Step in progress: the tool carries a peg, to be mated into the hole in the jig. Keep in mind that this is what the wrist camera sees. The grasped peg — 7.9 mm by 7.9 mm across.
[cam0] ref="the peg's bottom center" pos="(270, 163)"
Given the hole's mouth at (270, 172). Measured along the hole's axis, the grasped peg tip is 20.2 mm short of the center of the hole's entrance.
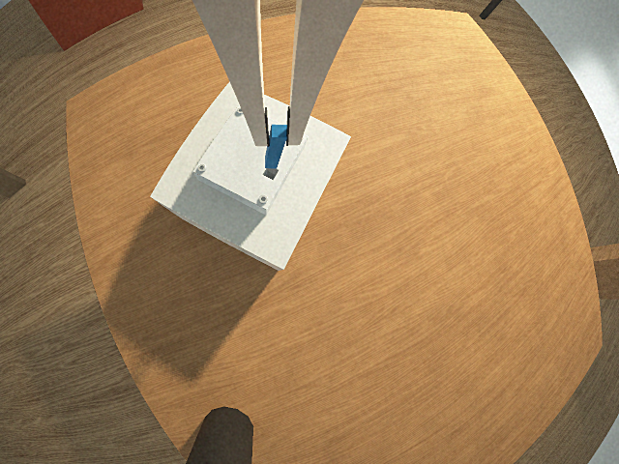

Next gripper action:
Tilt the peg's tail end 4.0° left, pivoting on its bottom. Turn it 29.3° clockwise, as seen from its tail end. Shift the peg 1 mm away from the camera. Then push it straight in.
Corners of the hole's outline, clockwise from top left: (268, 164), (278, 170), (273, 180), (262, 174)
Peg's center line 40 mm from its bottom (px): (277, 136)
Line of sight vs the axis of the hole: 20.9°
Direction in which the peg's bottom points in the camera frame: [-0.22, 0.12, 0.97]
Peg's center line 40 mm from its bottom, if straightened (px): (272, 133)
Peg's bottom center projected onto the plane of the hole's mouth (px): (270, 173)
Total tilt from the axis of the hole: 4.3°
